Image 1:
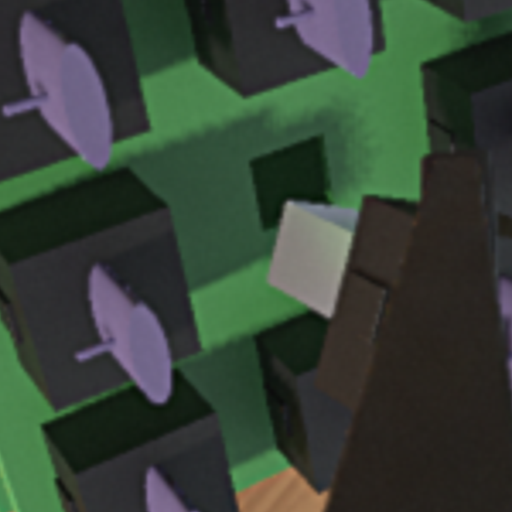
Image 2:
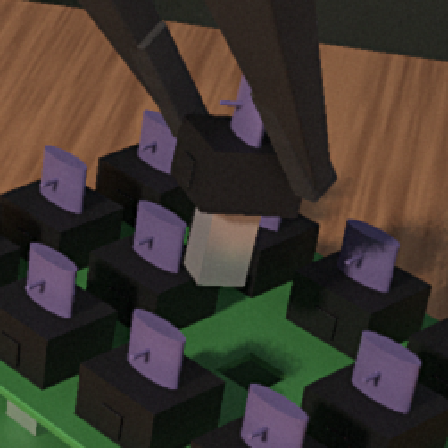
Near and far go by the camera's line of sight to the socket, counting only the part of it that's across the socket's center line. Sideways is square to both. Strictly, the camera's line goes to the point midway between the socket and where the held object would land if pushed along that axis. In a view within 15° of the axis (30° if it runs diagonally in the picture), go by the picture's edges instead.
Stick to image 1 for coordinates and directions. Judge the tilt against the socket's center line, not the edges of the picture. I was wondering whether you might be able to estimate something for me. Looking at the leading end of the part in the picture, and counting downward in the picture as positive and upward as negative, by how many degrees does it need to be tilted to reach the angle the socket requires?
-9°
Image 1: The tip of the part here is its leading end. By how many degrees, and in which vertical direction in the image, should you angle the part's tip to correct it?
9° up
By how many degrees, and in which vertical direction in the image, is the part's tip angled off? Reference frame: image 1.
9° down
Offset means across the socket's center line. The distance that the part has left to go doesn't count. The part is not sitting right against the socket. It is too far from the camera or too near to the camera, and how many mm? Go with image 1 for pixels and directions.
Too near to the camera, by 12 mm.
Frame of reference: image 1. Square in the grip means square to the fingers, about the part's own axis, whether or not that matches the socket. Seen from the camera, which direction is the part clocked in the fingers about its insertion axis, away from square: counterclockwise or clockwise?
clockwise
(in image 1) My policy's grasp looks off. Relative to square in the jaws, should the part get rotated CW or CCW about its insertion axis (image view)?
CCW
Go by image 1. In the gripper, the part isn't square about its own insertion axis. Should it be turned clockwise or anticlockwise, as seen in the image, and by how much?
anticlockwise, 29°
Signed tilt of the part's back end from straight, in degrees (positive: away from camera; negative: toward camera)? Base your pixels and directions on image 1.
+3°
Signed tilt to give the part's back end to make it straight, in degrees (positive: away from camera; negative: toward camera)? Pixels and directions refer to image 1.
-3°
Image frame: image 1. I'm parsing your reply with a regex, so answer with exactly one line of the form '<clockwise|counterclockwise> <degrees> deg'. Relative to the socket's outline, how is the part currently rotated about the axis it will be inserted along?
clockwise 29 deg
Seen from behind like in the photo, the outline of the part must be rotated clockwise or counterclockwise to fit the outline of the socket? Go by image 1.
counterclockwise
